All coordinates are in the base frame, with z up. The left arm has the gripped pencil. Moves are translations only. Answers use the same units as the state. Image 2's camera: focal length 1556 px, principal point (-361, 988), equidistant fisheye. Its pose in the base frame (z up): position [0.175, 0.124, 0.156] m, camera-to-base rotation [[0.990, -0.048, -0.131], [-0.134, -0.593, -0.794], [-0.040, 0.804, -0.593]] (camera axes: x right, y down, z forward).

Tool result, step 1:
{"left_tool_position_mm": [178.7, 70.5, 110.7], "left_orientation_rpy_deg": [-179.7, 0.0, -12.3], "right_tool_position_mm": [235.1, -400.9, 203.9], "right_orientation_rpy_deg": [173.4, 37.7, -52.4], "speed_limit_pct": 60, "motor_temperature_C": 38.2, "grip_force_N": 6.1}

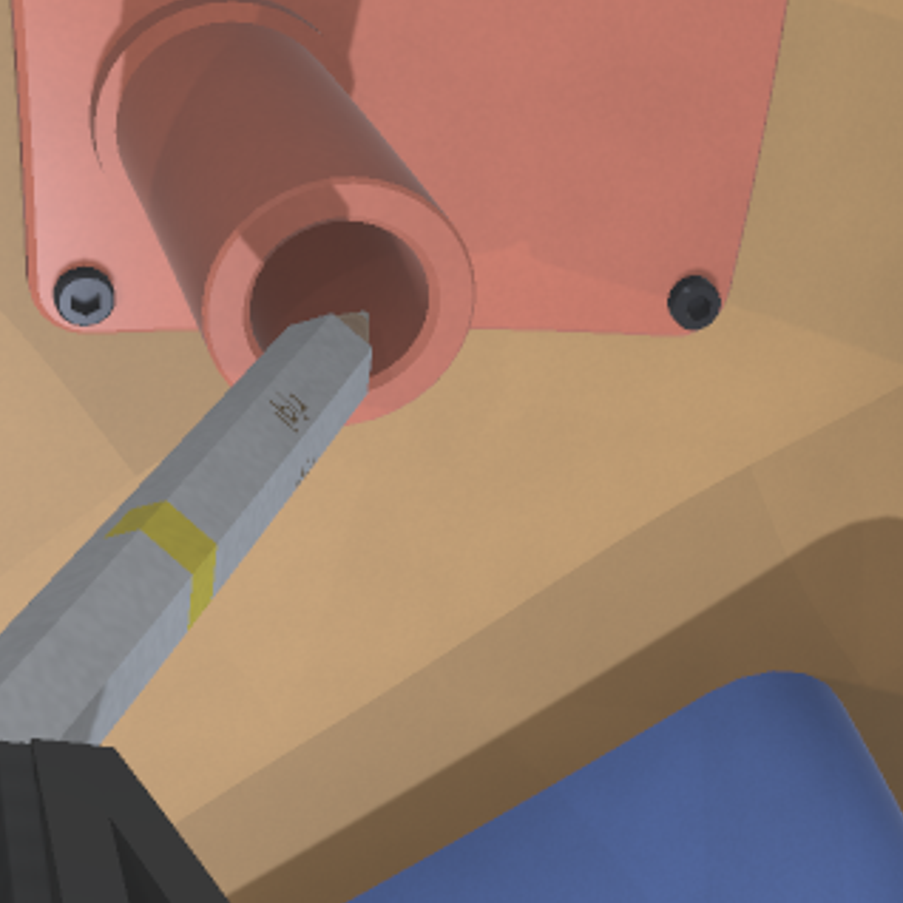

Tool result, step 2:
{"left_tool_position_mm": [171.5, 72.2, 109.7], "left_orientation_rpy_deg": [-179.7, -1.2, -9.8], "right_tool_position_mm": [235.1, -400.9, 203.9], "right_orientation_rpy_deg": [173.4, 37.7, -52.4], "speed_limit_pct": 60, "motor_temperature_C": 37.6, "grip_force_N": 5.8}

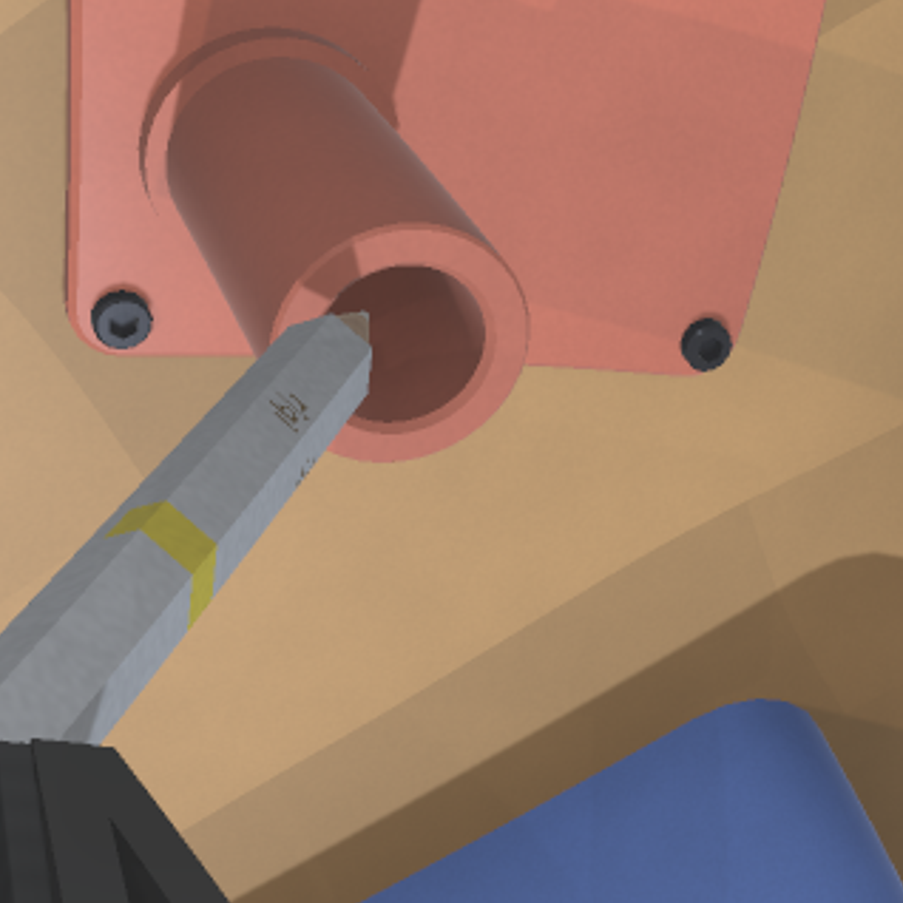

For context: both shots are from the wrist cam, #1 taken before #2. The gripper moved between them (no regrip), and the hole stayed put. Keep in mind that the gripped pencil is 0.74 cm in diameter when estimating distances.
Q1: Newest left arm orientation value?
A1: [-179.7, -1.2, -9.8]
